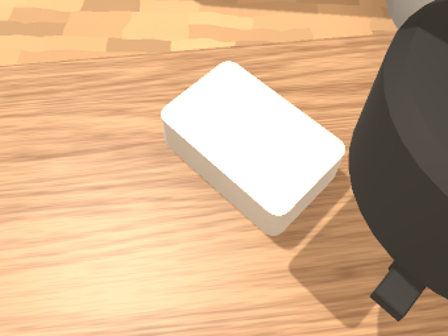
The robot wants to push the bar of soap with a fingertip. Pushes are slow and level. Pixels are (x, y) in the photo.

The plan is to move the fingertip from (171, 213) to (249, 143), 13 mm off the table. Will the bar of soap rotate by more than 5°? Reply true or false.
false
